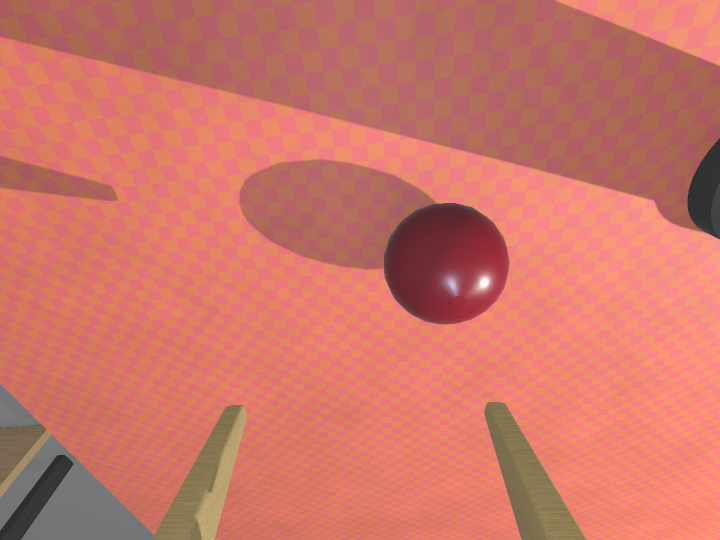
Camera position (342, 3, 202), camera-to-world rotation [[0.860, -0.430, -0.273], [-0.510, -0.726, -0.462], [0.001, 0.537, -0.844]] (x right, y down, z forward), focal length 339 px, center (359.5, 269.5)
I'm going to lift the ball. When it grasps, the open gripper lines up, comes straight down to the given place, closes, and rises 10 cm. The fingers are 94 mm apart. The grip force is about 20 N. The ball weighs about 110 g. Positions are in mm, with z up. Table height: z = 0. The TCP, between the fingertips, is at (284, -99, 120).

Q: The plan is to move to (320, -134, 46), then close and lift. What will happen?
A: It slips out as the fingers close.

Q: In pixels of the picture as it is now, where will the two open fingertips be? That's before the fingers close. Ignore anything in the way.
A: (366, 313) and (525, 311)

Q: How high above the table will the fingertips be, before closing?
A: 46 mm

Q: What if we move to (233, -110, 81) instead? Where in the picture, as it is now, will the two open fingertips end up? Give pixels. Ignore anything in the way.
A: (207, 388) and (380, 386)

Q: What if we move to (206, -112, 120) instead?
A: (137, 477) and (335, 475)

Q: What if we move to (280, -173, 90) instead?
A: (340, 435) and (506, 434)

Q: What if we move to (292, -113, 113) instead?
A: (286, 408) and (510, 406)
